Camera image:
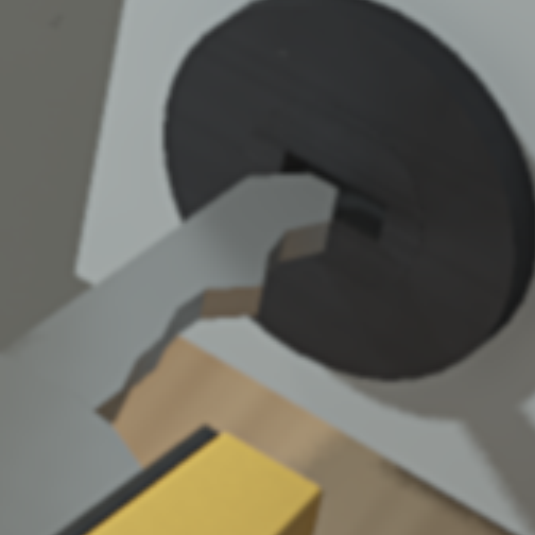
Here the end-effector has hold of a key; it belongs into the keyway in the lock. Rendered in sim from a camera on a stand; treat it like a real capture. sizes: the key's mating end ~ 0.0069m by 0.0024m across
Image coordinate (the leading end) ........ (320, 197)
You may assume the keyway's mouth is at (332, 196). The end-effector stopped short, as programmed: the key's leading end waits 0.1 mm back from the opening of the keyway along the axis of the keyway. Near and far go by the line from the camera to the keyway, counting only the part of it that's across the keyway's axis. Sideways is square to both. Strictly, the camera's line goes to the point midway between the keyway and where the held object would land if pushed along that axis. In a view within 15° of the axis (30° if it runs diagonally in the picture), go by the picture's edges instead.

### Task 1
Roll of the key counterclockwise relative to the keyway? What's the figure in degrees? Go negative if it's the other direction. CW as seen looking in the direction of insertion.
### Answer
1
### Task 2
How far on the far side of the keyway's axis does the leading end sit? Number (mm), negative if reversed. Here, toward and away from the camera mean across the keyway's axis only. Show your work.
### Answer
Leading end at (320, 197), keyway at (332, 196)
Gap along the axis ≈ 0.1 mm
Pushed straight in, it lands at (321, 196)
Its miss has a component of 8.5 px to the far side
Scale that way ≈ 11.82 px/mm
Offset = 8.5 / 11.82 = 0.7 mm
Answer: 0.7
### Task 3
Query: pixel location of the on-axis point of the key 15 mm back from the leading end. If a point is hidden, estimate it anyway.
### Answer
(176, 301)
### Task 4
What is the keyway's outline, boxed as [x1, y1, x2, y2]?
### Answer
[277, 148, 388, 243]
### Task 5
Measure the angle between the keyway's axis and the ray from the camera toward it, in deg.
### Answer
44°
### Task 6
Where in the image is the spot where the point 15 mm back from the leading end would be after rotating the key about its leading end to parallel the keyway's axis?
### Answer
(176, 301)
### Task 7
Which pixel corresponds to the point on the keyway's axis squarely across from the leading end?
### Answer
(330, 197)
